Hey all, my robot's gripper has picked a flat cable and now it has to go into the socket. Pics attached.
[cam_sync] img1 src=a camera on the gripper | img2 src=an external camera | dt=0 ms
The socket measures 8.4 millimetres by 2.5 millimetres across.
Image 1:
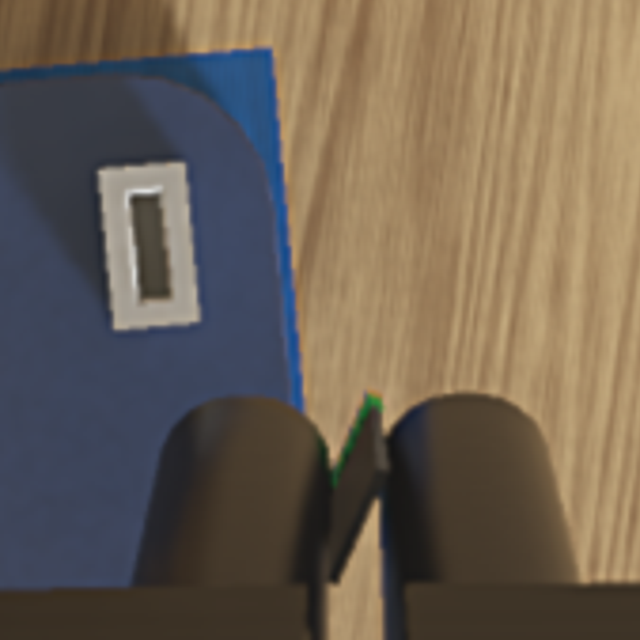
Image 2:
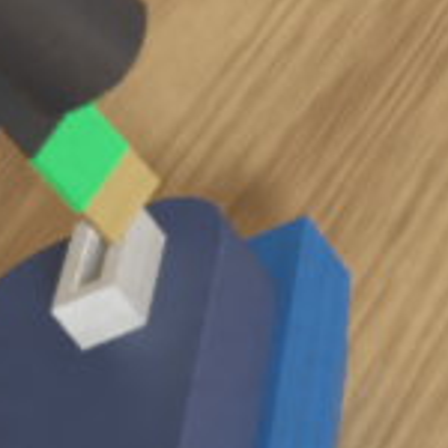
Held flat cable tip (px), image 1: (355,433)
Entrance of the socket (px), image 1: (149,246)
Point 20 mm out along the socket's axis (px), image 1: (145,259)
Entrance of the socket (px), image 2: (94,253)
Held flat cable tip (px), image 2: (133,213)
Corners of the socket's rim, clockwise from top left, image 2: (90,230), (112,220), (97,278), (74,287)
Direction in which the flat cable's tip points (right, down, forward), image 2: [0.66, 0.68, 0.32]
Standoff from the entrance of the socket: 1.06 cm
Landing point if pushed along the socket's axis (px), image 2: (205,305)
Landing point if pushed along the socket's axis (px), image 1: (344,416)

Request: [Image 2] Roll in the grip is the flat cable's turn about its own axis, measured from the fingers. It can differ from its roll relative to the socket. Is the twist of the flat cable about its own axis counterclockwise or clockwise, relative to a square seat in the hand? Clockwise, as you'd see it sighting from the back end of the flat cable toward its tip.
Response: Clockwise

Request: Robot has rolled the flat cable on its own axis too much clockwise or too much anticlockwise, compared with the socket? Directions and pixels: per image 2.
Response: clockwise

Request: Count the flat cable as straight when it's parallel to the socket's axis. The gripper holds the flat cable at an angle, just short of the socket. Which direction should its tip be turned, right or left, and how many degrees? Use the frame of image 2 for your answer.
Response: Left, 4 degrees

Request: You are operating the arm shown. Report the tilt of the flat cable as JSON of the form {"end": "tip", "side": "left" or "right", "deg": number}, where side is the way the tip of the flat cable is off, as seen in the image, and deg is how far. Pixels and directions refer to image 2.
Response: {"end": "tip", "side": "right", "deg": 4}

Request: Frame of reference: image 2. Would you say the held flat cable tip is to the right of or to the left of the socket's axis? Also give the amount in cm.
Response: 0.47 cm right

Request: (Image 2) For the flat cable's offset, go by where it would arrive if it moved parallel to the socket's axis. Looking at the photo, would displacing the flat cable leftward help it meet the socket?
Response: Yes

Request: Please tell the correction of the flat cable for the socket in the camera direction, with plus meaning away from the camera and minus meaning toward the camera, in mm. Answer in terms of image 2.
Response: +20.0 mm

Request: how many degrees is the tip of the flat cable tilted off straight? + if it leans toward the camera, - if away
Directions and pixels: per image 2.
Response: +3°

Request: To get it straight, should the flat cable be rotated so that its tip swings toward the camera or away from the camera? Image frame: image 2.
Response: Away from the camera

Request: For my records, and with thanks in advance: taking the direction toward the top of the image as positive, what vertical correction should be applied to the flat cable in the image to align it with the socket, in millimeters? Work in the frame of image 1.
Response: +13.6 mm

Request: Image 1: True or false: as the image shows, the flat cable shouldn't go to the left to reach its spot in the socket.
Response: False

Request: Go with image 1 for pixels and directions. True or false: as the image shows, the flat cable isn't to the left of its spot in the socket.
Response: True
